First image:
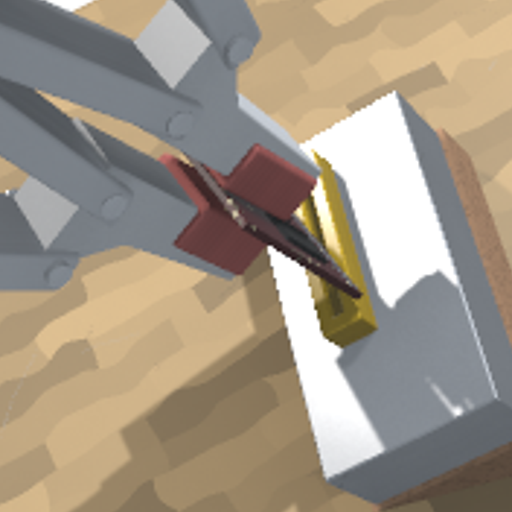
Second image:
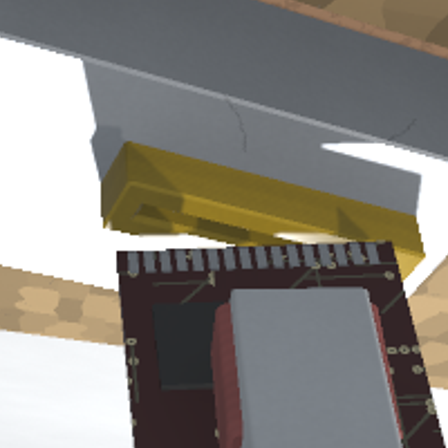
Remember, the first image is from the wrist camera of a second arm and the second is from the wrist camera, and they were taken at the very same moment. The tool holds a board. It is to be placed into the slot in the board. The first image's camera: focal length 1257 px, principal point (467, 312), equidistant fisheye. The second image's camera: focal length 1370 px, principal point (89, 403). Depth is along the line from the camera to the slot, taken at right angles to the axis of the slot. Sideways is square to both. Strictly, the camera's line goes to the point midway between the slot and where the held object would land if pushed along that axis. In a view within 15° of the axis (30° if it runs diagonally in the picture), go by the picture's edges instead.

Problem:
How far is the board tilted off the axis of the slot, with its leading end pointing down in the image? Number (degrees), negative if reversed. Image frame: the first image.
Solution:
-2
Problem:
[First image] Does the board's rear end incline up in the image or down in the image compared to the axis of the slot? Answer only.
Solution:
down
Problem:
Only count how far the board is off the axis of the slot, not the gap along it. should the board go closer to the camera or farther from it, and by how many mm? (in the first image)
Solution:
farther from the camera, 2 mm
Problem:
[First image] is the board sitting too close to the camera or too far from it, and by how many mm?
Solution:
too close to the camera, 2 mm
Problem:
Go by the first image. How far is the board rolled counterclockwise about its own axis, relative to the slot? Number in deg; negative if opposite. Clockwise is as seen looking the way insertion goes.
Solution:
21
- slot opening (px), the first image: (317, 238)
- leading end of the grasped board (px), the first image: (316, 244)
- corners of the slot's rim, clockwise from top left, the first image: (295, 172), (303, 168), (341, 310), (332, 315)
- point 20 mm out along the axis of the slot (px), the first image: (261, 197)
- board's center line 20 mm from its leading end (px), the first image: (256, 205)
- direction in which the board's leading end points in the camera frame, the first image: [0.47, 0.32, 0.82]
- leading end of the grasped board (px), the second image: (253, 249)
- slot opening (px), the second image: (267, 243)
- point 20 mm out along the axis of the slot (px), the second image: (287, 372)
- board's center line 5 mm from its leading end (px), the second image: (259, 278)
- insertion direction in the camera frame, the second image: [-0.04, -0.83, 0.56]
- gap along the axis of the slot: 1 mm
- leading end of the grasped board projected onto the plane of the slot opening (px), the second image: (252, 240)
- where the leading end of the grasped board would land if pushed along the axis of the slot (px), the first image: (319, 247)
